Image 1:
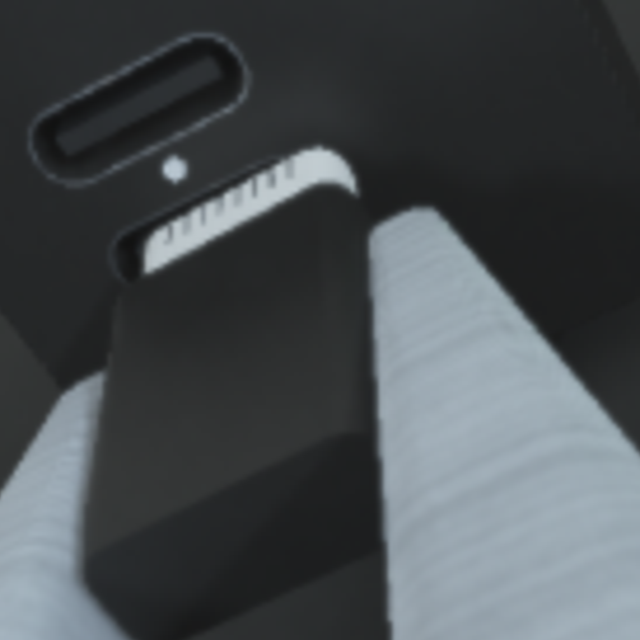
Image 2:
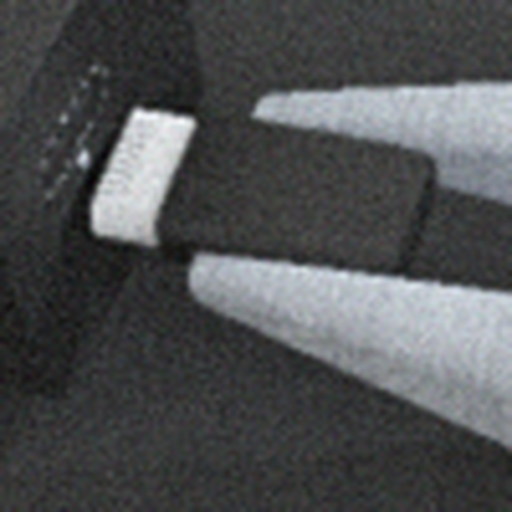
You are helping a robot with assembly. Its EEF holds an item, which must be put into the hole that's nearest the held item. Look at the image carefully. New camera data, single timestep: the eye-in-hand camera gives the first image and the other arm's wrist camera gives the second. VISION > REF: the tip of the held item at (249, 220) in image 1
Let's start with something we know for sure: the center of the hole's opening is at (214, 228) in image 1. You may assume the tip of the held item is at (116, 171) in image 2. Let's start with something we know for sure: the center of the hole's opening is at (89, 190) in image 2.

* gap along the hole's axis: 2.6 mm
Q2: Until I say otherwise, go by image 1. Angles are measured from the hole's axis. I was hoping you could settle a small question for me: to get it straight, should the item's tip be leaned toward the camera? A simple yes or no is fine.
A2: Yes
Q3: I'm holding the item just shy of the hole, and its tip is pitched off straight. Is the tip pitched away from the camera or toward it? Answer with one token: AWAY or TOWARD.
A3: AWAY
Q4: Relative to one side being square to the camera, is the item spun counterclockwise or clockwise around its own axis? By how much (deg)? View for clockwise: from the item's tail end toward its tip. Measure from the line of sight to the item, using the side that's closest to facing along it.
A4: counterclockwise, 31°
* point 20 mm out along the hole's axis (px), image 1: (200, 352)
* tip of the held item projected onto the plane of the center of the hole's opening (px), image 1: (250, 206)
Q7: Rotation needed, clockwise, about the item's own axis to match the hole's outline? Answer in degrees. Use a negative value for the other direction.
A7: 1
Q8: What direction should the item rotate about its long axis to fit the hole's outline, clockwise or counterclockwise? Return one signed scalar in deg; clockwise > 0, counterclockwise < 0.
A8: 1
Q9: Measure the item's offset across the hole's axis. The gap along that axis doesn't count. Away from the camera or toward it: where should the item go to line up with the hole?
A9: Away from it
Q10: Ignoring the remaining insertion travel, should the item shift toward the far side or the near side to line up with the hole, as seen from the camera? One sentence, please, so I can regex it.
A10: It should shift toward the far side.
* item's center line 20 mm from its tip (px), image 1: (249, 340)
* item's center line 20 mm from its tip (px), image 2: (250, 196)
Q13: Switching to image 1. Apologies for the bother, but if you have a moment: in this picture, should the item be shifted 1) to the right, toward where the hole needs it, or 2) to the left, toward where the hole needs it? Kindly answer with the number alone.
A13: 2
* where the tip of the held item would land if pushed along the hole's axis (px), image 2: (100, 167)
